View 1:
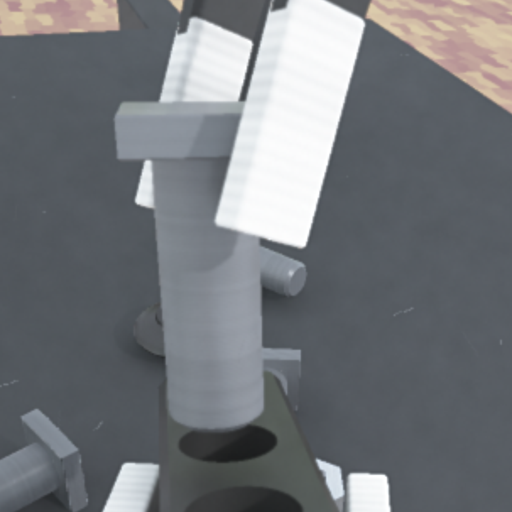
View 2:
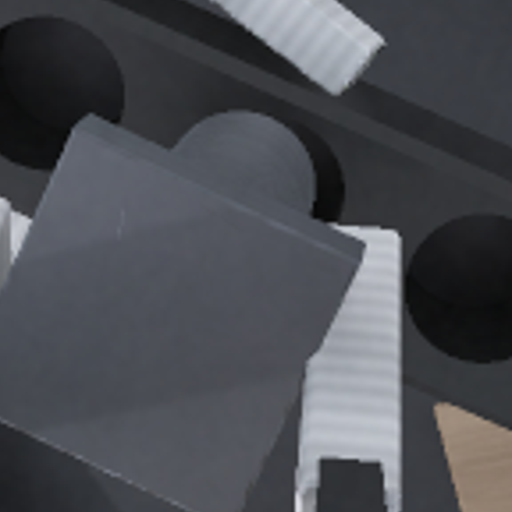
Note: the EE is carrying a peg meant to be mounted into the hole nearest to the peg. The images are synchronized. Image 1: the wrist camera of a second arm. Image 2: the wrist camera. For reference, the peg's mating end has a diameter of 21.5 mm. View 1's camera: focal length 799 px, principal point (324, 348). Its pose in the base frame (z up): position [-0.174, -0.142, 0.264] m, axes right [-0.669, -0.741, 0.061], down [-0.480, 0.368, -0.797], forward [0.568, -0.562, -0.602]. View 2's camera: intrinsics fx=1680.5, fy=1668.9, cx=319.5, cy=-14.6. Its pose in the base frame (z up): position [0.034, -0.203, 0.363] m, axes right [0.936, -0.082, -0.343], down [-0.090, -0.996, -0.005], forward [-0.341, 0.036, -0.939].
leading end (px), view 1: (217, 415)
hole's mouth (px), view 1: (228, 441)
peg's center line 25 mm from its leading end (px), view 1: (212, 312)
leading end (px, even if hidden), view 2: (242, 181)
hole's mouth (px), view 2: (265, 191)
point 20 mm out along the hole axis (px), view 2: (256, 233)
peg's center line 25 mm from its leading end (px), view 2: (216, 225)
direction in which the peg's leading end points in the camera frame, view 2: [0.09, -0.12, 0.99]
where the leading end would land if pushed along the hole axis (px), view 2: (247, 165)
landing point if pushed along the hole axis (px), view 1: (218, 449)

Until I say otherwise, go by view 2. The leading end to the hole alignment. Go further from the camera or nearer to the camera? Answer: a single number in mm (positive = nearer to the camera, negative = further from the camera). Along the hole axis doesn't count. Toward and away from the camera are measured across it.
-3.3

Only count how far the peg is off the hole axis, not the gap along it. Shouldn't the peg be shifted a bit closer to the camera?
No

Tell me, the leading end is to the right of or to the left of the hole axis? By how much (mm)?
left, 3.7 mm

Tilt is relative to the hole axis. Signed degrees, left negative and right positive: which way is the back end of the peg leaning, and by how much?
-4°

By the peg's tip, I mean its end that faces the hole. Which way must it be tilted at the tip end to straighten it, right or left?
left

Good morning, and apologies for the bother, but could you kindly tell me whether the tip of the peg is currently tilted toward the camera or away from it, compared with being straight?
Away

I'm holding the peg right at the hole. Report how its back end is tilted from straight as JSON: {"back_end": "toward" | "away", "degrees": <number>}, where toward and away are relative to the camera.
{"back_end": "toward", "degrees": 2}
